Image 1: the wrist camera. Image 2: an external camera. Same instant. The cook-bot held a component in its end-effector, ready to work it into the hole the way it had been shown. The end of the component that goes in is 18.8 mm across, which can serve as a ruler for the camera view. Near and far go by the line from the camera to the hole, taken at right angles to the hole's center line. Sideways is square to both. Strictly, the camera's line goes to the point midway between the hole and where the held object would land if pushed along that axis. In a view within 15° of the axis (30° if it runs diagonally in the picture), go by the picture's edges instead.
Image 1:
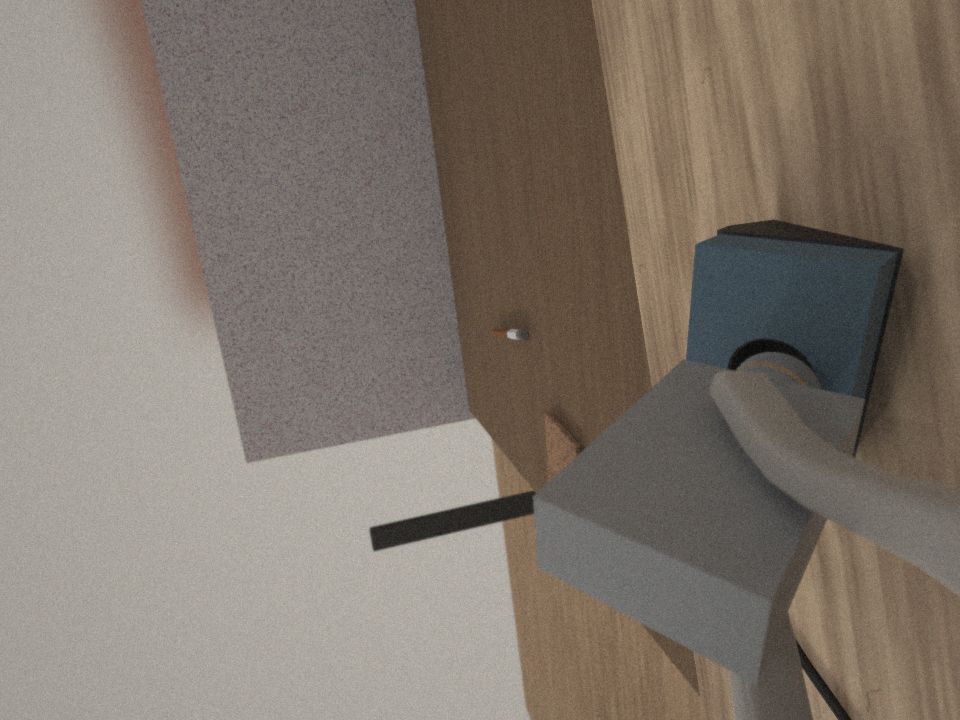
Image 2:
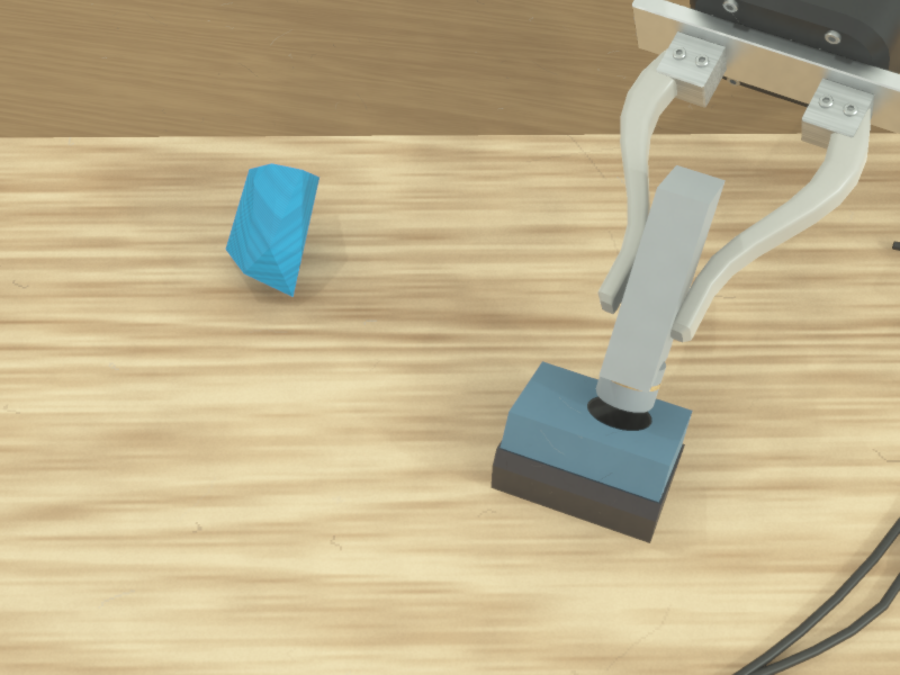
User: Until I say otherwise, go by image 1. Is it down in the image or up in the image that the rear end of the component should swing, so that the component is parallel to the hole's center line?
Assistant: Up
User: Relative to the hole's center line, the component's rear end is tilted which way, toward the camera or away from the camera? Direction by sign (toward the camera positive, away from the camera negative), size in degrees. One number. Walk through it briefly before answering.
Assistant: If it were straight, the component would be seen about 31° from end-on
It's seen about 29° from end-on
Its rear end leans 31 - 29 = 2° toward the camera, so its tip points away from the camera
Answer: 2
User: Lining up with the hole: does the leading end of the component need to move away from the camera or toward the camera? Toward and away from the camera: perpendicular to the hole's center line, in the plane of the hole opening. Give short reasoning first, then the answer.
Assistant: Image 1: tip at [776, 387], hole at [769, 379]
Image 2: tip at [623, 399], hole at [619, 413]
Let g be the gap along the axis, d the offset away from image 1's camera, and s the offset downward in image 1
s ≈ 2.4 mm
In image 1 it looks 0.2 mm out along the axis: 0.51 g + 0.86 d - 0.01 s = 0.2
In image 2 it looks 4.6 mm out along the axis: 0.88 g - 0.29 d + 0.37 s = 4.6
Solving: g = 3.6 mm, d = -1.9 mm
Answer: Away
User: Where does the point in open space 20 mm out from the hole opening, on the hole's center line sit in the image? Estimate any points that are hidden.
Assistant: [732, 411]
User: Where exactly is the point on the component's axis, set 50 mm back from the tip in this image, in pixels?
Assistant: [692, 502]
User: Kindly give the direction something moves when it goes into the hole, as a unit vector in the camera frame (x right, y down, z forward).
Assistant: [0.72, -0.33, 0.61]
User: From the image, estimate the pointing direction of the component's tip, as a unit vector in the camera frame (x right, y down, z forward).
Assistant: [0.65, -0.37, 0.67]
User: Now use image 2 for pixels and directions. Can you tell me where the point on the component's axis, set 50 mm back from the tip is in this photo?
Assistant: [670, 252]
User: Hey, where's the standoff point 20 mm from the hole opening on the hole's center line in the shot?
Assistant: [635, 357]
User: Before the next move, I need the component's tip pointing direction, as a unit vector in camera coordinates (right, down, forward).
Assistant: [-0.24, 0.90, 0.36]
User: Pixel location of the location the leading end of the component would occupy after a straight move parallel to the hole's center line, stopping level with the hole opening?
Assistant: [621, 408]
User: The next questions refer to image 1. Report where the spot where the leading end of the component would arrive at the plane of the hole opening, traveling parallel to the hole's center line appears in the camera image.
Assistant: [783, 382]
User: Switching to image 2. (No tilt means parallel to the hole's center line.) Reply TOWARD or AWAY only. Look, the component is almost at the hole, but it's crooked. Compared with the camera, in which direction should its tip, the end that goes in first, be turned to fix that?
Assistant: AWAY
